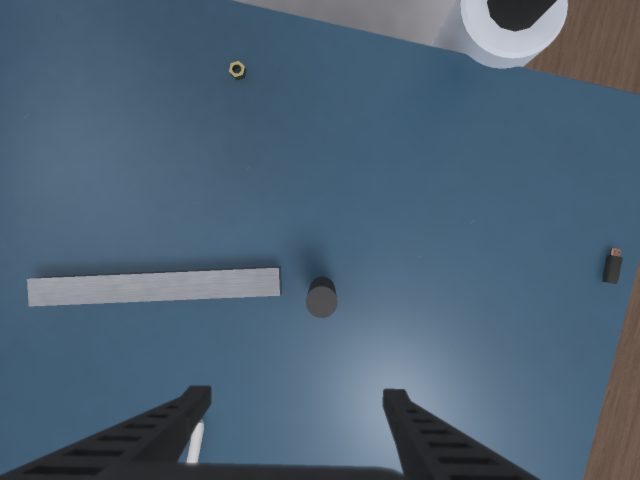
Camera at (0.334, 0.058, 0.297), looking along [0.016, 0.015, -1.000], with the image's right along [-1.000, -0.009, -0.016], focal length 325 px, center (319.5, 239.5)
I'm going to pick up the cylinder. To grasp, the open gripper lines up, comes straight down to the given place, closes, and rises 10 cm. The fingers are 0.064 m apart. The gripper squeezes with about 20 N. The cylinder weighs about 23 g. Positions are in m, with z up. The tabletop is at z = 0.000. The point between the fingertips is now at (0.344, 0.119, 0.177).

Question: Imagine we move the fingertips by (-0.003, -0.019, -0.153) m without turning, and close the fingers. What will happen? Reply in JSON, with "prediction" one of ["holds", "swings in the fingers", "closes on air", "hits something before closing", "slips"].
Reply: {"prediction": "holds"}

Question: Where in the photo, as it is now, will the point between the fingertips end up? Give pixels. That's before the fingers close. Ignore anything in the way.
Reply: (316, 284)

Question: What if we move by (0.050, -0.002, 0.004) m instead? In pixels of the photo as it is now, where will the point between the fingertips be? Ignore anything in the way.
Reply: (157, 394)

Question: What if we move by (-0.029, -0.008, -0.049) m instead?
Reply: (359, 336)

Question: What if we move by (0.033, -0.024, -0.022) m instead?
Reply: (226, 316)

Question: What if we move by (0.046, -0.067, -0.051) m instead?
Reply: (219, 221)

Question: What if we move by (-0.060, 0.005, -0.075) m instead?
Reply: (407, 344)

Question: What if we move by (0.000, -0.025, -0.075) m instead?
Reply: (307, 293)

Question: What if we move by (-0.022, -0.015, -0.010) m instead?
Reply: (354, 349)

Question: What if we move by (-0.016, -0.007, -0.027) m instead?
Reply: (337, 353)
